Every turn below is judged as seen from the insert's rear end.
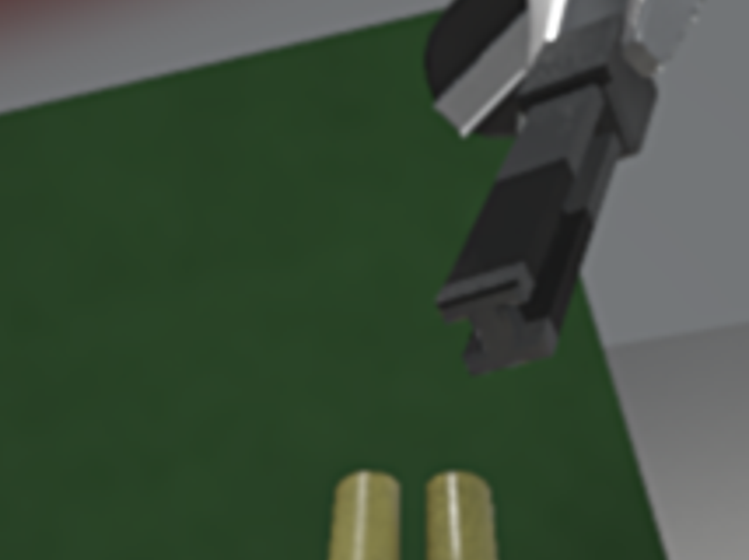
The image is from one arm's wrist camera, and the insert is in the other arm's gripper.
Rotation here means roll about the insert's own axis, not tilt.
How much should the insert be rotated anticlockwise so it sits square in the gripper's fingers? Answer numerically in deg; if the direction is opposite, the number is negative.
-23
